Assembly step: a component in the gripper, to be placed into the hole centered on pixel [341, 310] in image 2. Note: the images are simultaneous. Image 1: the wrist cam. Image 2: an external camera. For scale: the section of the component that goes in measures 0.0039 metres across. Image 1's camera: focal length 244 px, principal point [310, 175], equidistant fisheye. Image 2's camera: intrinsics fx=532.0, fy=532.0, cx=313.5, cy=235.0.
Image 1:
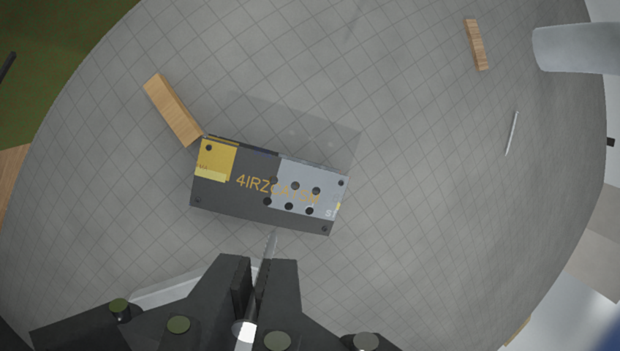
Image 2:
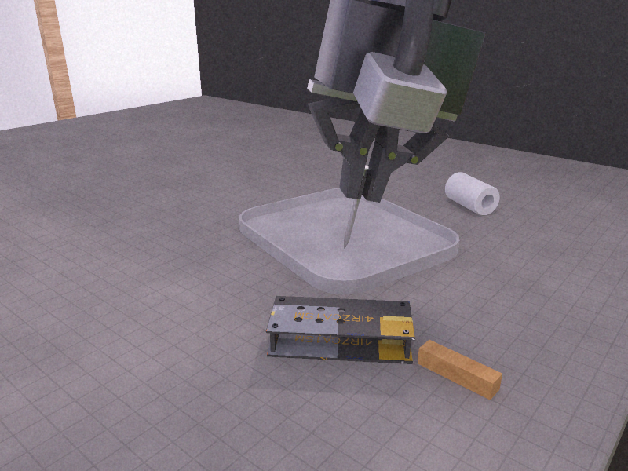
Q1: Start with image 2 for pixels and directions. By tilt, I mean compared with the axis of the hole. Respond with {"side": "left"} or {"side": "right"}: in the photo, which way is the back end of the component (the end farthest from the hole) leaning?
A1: {"side": "right"}
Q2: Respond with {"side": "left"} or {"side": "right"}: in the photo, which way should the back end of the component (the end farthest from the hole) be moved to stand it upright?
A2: {"side": "left"}
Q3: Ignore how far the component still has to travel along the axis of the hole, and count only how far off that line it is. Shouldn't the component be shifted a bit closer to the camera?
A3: No
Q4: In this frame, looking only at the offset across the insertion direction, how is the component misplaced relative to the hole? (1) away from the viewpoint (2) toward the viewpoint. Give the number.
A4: 2
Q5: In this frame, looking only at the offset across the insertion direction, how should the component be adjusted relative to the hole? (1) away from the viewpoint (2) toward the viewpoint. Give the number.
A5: 1
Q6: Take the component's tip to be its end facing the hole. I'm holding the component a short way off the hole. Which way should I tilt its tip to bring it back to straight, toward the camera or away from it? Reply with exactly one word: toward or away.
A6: away
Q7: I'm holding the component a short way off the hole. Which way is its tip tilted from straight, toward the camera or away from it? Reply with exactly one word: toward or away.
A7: toward
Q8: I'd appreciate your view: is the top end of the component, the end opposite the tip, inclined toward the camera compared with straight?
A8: No
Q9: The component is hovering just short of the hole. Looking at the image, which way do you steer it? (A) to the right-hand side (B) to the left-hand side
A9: B
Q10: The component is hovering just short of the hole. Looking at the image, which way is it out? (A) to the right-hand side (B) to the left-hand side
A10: A
